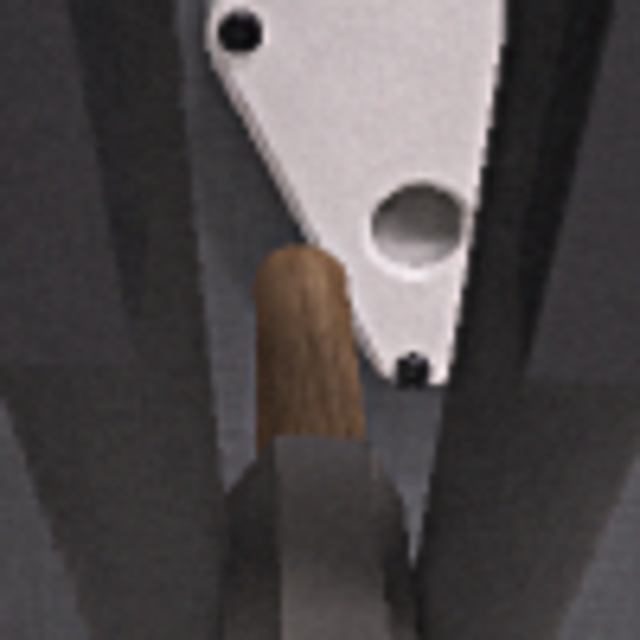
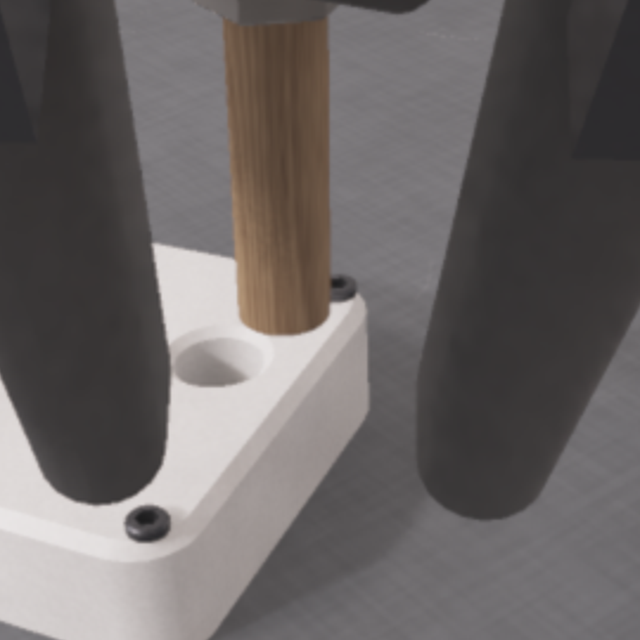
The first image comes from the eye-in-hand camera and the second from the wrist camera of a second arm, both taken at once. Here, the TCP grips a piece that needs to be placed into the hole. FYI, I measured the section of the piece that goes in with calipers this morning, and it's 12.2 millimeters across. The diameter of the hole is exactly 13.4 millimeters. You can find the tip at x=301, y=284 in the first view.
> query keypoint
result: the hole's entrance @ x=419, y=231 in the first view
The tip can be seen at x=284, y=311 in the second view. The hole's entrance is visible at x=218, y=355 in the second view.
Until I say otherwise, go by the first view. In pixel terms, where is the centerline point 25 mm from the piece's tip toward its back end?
x=308, y=399
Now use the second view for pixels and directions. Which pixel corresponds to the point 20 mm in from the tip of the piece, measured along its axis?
x=280, y=173
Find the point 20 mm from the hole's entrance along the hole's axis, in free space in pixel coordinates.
x=205, y=235
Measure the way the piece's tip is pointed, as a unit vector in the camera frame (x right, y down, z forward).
[0.05, 0.78, 0.63]
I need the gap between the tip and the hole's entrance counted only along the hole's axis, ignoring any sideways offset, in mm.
15.6 mm
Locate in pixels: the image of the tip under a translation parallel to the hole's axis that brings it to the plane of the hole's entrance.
x=290, y=406
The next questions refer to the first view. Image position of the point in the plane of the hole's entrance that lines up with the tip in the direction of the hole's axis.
x=295, y=228
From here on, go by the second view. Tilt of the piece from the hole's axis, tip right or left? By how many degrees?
left, 2 degrees
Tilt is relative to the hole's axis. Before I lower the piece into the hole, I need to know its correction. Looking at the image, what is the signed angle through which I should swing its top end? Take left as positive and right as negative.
2°
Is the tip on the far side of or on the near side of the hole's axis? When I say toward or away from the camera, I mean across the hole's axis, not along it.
near side
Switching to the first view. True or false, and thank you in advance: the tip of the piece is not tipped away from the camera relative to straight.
True
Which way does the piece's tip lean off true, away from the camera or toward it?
Toward
